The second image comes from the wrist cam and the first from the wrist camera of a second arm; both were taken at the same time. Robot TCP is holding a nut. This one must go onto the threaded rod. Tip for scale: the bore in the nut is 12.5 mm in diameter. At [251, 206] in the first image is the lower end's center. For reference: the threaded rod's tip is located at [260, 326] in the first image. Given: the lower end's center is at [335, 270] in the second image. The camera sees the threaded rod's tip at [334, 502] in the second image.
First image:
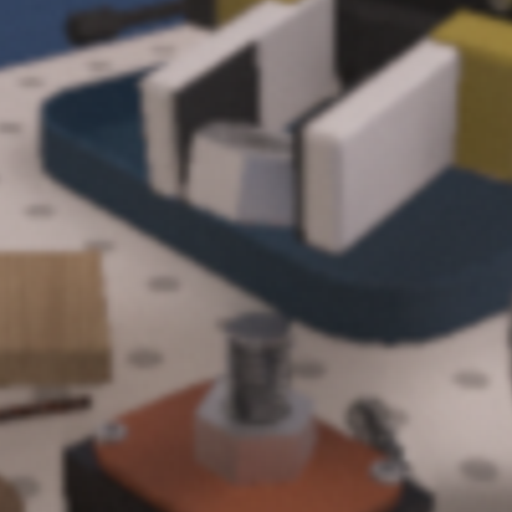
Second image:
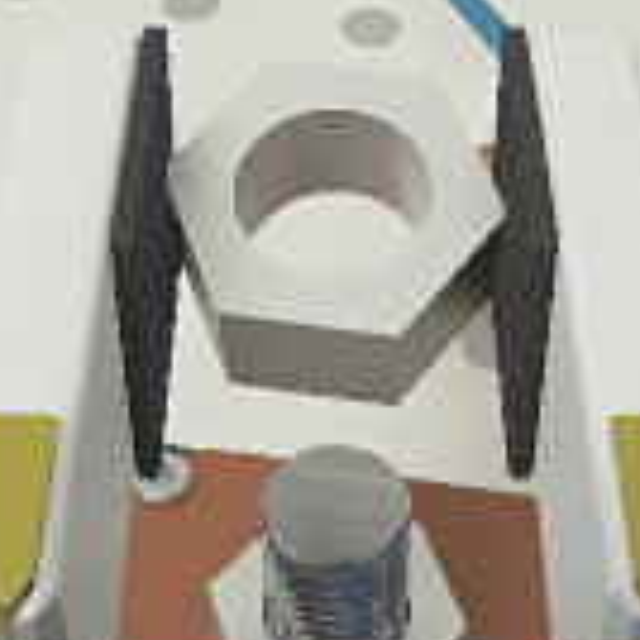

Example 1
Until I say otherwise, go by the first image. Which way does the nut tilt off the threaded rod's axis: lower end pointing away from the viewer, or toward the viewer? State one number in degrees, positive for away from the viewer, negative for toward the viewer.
-9

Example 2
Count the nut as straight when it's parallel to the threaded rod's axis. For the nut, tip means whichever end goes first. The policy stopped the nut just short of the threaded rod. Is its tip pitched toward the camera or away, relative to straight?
Its tip is pitched toward the camera.

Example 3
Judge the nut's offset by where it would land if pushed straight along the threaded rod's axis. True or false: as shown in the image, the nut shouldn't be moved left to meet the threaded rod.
True

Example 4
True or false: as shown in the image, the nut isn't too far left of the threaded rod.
False

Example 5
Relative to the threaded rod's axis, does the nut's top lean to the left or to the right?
Right

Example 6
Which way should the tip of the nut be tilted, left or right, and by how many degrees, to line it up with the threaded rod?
Right, 7 degrees

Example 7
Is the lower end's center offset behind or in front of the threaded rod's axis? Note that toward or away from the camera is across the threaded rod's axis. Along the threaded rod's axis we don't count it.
In front

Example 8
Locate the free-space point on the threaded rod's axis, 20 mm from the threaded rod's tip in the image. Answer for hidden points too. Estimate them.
[265, 216]

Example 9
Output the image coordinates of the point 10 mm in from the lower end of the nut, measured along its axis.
[262, 143]

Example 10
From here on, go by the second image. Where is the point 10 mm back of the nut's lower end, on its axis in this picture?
[332, 192]

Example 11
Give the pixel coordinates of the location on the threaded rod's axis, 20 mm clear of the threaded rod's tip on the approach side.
[332, 339]

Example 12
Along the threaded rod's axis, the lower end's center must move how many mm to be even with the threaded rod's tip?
23 mm

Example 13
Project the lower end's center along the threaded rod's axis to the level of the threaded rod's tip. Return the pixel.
[337, 463]

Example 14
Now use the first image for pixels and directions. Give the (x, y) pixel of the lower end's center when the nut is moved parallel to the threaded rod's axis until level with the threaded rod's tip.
[246, 333]
